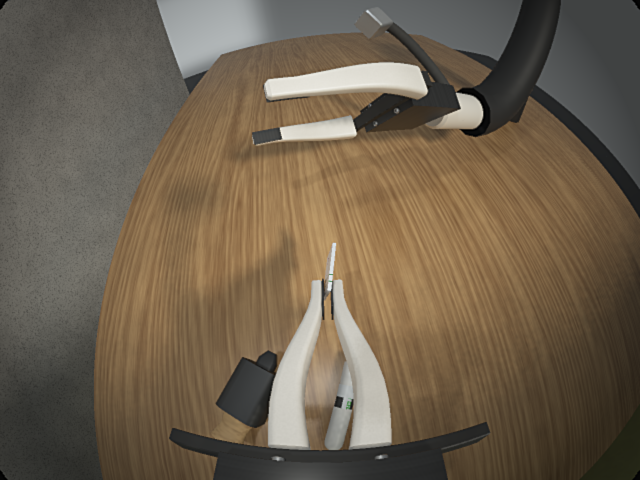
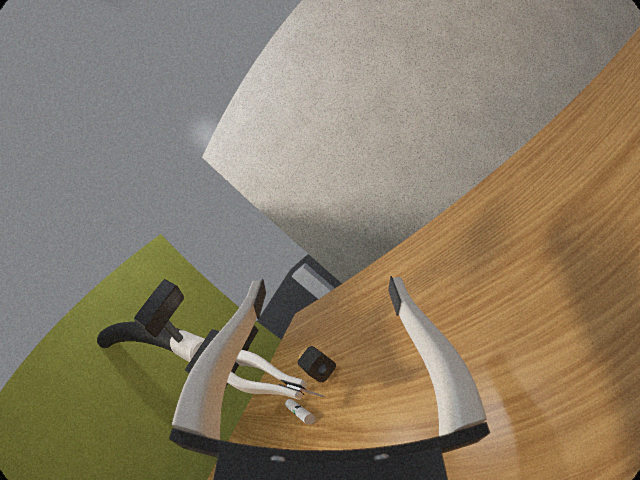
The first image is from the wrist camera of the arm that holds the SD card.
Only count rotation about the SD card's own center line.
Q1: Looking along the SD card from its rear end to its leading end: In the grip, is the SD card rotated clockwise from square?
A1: yes
